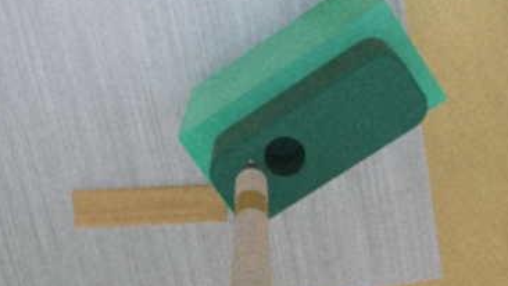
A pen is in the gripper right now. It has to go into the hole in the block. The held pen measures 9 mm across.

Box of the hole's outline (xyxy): [263, 136, 305, 176]
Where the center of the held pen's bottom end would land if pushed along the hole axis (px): x=251, y=161
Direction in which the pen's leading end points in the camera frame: [0.00, -0.27, 0.96]
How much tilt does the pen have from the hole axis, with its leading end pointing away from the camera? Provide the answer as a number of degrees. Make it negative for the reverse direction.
0
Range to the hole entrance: 25.6 cm
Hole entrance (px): x=284, y=156
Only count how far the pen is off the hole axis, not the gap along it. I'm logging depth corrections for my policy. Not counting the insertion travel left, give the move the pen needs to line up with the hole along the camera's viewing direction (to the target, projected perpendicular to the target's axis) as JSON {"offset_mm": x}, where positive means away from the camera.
{"offset_mm": -1}
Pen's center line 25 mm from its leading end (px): x=251, y=189
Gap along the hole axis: 0 mm
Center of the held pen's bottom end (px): x=251, y=161
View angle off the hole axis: 19°
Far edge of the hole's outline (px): x=285, y=176
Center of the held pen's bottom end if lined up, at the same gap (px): x=284, y=157
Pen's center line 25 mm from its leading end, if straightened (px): x=251, y=189
